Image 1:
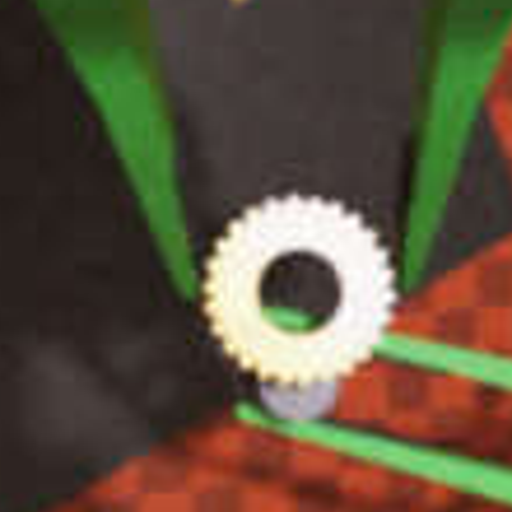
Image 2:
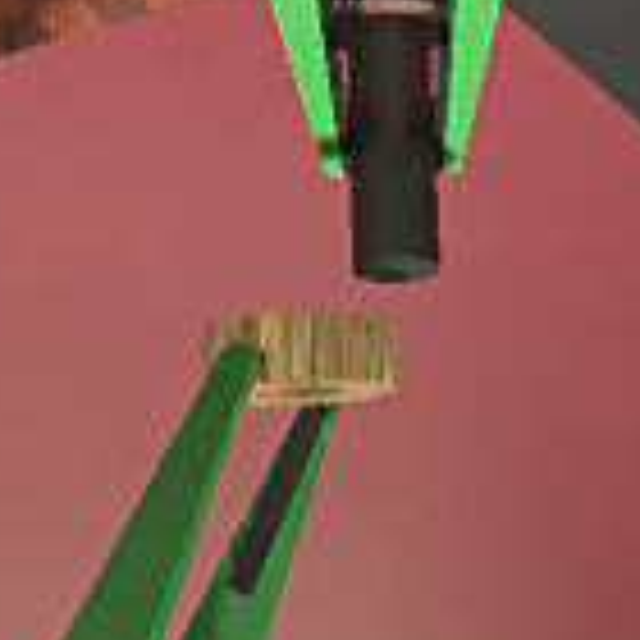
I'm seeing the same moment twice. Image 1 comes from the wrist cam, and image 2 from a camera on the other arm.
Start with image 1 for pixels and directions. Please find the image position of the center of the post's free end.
[299, 381]

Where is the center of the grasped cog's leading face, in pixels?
[299, 291]

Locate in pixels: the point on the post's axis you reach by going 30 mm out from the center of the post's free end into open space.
[309, 398]

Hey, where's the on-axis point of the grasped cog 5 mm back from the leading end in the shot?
[299, 291]

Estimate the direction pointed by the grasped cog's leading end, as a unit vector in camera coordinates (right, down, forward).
[-0.06, -0.11, 0.99]

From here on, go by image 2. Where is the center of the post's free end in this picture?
[396, 271]

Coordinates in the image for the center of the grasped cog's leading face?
[300, 329]

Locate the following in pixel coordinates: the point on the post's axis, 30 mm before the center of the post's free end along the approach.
[403, 474]

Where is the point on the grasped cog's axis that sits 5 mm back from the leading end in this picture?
[301, 362]

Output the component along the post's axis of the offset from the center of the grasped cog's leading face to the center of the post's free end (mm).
7.4 mm

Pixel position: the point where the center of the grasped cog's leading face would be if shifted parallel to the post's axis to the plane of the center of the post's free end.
[300, 282]

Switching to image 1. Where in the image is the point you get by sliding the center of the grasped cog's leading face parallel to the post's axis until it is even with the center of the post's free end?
[297, 291]

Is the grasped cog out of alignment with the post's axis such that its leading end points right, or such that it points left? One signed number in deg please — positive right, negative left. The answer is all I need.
3

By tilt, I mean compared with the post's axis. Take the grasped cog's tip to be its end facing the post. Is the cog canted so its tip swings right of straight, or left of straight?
Right

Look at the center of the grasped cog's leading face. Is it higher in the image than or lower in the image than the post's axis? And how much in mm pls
higher, 15.3 mm

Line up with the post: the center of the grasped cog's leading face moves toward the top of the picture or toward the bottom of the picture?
down

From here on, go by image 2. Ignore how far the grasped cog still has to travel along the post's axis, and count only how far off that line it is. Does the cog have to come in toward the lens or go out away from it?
in

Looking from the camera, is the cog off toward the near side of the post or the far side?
Far side
